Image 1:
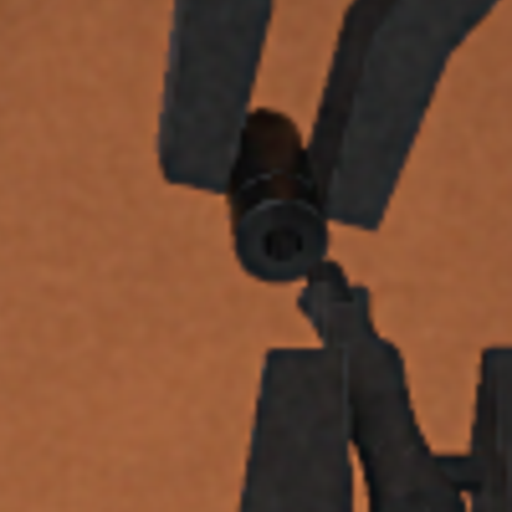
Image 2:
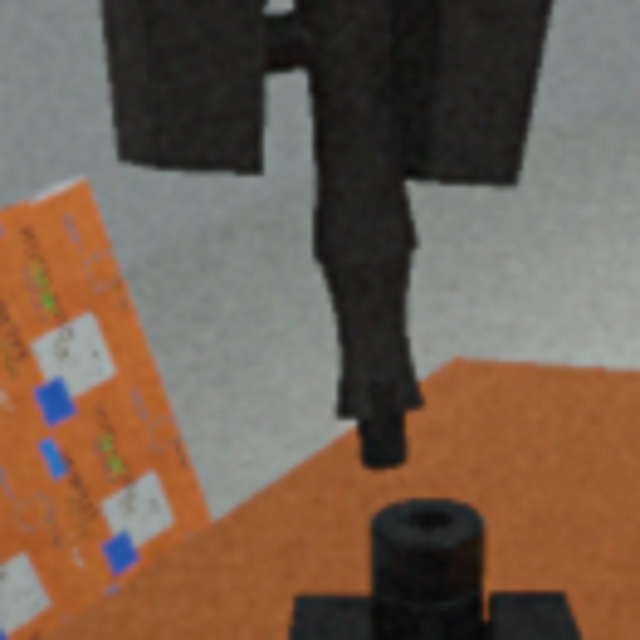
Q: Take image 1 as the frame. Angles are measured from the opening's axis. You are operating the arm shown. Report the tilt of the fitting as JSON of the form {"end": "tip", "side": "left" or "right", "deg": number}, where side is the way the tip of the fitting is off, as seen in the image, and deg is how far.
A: {"end": "tip", "side": "left", "deg": 4}
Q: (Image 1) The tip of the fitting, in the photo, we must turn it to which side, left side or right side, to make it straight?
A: right
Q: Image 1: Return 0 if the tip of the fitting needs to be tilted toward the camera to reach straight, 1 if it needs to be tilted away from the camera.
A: 1
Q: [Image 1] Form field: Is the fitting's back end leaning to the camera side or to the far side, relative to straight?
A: The back end leans 2° to the far side.
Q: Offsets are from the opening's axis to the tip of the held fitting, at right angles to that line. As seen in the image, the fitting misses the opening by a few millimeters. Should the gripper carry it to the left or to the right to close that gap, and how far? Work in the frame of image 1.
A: To the left, 3.8 mm
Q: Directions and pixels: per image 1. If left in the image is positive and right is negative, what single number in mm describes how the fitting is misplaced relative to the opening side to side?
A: -3.8 mm
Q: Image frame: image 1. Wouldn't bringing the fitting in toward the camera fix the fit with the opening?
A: Yes
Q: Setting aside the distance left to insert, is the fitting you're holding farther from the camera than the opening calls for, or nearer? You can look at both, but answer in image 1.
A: Farther
